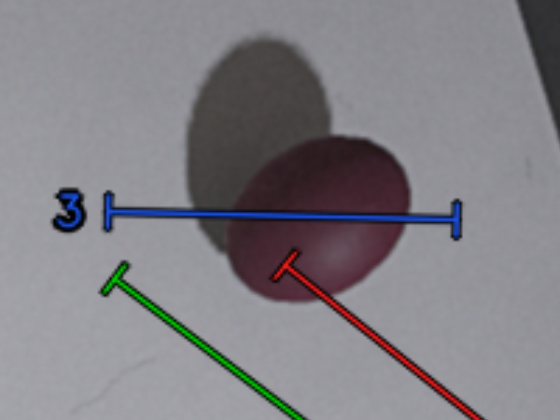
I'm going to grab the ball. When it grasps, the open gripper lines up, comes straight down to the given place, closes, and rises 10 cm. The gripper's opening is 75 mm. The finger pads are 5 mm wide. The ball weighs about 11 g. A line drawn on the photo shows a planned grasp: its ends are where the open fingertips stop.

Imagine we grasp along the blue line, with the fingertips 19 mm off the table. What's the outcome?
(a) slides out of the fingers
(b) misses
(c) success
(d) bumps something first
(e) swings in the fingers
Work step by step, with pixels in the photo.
Open fingertips: (108, 211) and (456, 219)
Way in: clear.
The fingers overlap it by 13 mm from their tips.
Width at the pads: 31 mm
Once gripped, the pads press on it about 10° from head-on.
Weight: about 11 g
Center of mass: (313, 222), 1 mm horizontally from the middle of where it's gripped
The pads can hold that.
Answer: c
